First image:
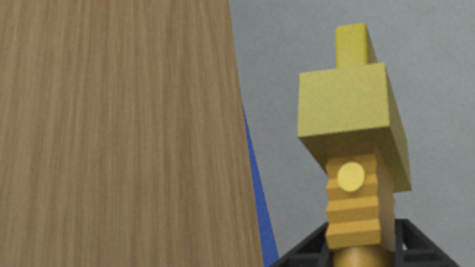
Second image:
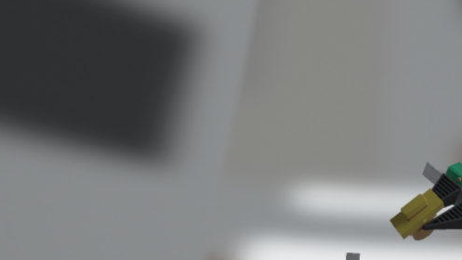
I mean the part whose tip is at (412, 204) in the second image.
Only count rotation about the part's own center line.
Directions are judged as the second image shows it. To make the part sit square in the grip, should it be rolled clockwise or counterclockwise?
counterclockwise
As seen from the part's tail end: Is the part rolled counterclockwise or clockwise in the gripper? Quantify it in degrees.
counterclockwise, 6°
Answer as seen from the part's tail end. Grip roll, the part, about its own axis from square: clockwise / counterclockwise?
counterclockwise
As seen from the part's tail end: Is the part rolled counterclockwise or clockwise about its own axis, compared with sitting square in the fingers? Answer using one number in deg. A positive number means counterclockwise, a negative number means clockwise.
+6
